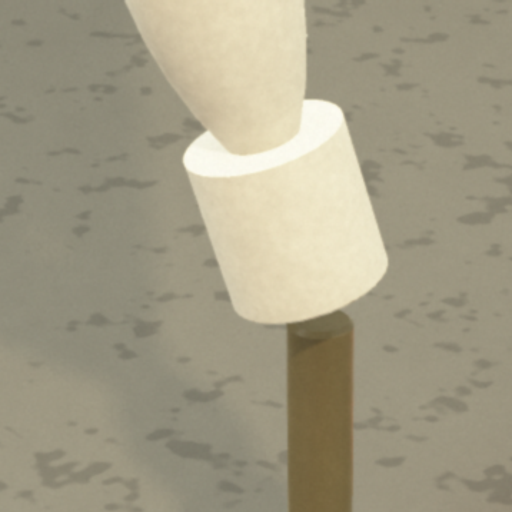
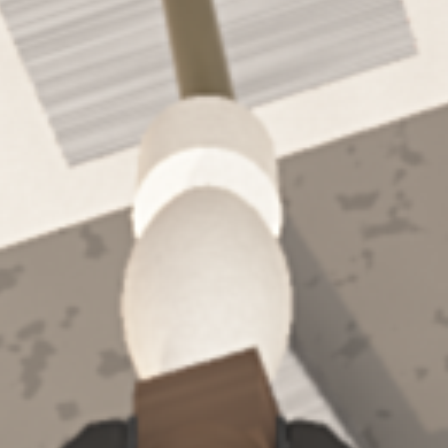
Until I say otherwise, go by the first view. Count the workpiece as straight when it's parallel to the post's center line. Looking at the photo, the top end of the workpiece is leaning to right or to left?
left
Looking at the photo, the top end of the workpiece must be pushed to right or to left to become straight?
right
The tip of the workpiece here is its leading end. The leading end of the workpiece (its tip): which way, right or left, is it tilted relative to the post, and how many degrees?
Right, 16°
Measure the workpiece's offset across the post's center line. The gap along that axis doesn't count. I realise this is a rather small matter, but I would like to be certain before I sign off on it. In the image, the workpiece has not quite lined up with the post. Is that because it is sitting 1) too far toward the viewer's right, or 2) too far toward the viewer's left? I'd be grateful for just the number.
2
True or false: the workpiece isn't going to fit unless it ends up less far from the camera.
False
